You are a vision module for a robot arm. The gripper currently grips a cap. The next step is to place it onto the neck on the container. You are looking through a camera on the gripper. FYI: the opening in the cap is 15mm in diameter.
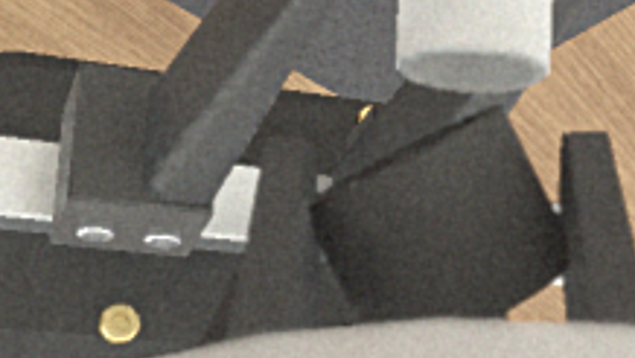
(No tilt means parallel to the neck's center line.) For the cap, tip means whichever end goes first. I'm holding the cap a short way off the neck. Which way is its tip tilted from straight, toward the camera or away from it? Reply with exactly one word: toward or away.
toward
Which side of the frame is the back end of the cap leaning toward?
Right
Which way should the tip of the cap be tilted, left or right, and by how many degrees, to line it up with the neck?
Right, 30 degrees
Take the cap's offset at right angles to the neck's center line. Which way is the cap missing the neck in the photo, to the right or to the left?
It's missing it to the left.
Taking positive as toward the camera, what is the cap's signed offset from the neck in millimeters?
-2.2 mm
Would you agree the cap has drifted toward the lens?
No
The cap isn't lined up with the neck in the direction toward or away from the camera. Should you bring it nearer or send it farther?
Nearer
